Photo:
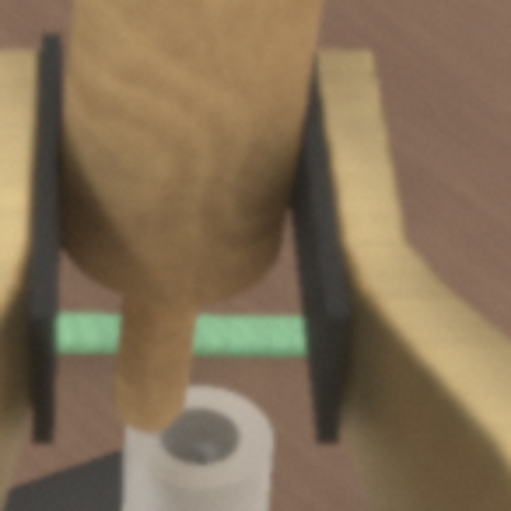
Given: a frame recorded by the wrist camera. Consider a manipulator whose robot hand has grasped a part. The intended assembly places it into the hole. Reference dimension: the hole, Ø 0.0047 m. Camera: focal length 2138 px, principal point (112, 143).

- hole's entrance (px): (199, 435)
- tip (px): (146, 414)
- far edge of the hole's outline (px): (200, 407)
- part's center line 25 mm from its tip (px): (190, 55)
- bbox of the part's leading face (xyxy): [121, 396, 172, 433]
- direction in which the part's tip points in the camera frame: [-0.08, 0.79, 0.61]
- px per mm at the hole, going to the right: 17.6
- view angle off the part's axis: 45 deg
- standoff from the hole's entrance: 1.2 mm
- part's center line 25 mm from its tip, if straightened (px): (160, 44)
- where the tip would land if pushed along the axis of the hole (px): (146, 429)
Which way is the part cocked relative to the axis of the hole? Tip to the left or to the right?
left
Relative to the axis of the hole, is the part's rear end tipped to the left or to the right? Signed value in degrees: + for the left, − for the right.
-3
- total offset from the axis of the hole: 3.0 mm
